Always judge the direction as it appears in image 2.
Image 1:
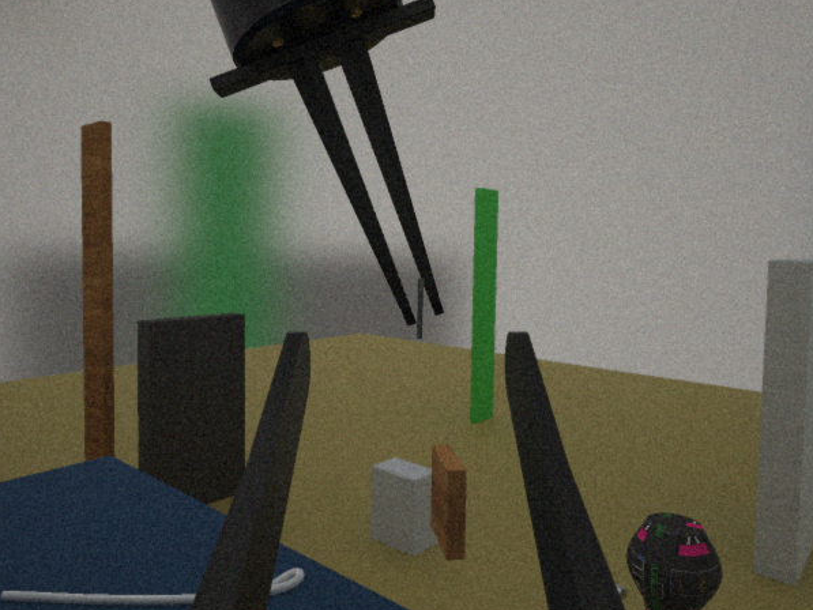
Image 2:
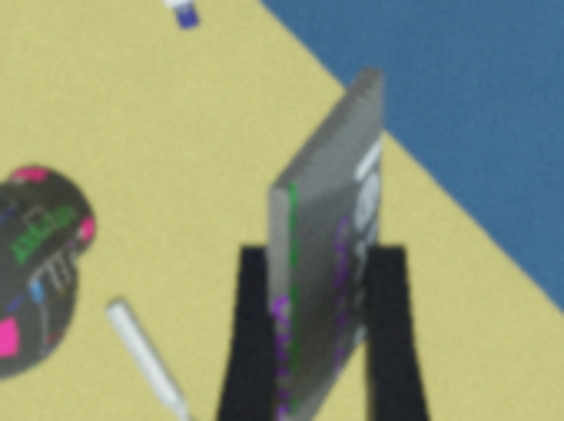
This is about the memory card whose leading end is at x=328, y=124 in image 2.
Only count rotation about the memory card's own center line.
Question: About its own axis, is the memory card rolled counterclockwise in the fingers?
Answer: No
